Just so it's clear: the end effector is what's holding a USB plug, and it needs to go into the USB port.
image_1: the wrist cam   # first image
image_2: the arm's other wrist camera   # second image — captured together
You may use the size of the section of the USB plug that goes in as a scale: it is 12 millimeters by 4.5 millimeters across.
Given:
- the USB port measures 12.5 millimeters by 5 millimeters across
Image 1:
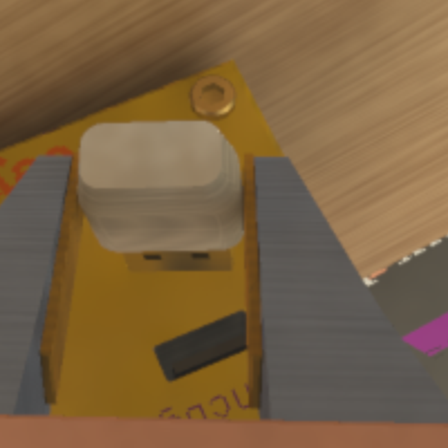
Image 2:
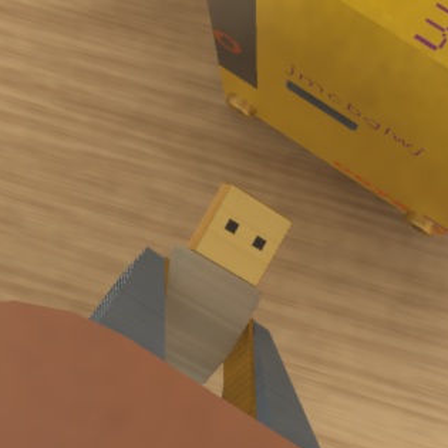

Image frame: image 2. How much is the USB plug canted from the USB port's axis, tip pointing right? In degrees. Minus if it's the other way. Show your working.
Tip at (258,202)
20 mm back along its center line: (195,312)
If it were straight, that would be at (186,306)
The difference has a component of 10.4 px right
At about 6.36 px/mm, that's 10.4 / 6.36 = 1.6 mm
Its back end leans asin(1.6 / 20) = 5° that way, so its tip points left
Answer: -5
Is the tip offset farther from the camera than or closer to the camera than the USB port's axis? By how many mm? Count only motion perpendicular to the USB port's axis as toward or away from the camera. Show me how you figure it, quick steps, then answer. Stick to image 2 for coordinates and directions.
Image 2: tip at (258,202), USB port at (321,105)
Image 1: tip at (181,252), USB port at (206,345)
Let g be the gap along the axis, d the offset away from image 2's camera, and s the offset to the right in image 2
s ≈ 0.4 mm
In image 2 it looks 17.4 mm out along the axis: 0.97 g + 0.23 d = 17.4
In image 1 it looks 10.5 mm out along the axis: 0.31 g + 0.91 d - 0.26 s = 10.5
Solving: g = 16.5 mm, d = 6.0 mm
Answer: farther, 6.0 mm
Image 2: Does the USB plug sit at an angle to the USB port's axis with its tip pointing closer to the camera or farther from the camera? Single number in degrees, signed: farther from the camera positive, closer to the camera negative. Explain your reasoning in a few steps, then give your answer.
If it were straight, the USB plug would be seen about 85° from end-on
It's seen about 82° from end-on
Its back end leans 85 - 82 = 3° closer to the camera, so its tip points farther from the camera
Answer: 3
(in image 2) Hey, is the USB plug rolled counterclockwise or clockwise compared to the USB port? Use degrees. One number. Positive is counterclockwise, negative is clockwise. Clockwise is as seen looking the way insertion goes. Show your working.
Across its tip, its midline runs from (227,182) to (288,220)
Matched to the USB port, that would run from (225,183) to (292,220)
So it's rolled about 24° clockwise
Answer: -24
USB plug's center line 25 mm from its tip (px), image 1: (155,171)
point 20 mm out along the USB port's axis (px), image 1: (202,287)
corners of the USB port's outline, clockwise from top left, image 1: (152,347), (244,308), (261,344), (167,383)
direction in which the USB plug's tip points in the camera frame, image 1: [0.14, 0.40, 0.91]
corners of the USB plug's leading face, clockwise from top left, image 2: (222,182), (232,183), (294,222), (282,219)
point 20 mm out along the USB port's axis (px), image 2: (244,217)
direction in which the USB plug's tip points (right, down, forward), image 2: [0.50, -0.87, 0.01]
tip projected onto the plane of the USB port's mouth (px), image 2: (318,114)
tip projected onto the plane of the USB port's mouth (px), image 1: (187,302)
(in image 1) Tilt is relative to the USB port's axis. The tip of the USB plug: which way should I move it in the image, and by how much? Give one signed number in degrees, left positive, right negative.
4°
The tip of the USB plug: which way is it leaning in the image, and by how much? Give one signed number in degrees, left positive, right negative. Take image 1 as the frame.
-4°
